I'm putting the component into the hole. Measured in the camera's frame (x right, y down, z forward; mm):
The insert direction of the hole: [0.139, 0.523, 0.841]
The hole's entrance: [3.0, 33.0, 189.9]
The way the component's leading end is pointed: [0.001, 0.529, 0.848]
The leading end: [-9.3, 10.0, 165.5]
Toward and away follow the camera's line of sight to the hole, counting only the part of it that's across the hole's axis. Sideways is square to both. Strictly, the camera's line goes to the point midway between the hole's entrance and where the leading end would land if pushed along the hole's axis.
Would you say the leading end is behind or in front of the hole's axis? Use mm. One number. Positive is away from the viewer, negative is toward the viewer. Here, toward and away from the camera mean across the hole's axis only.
9

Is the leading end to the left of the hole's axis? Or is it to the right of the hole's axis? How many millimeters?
5 mm left

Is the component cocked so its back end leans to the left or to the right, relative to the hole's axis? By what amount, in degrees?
7° right
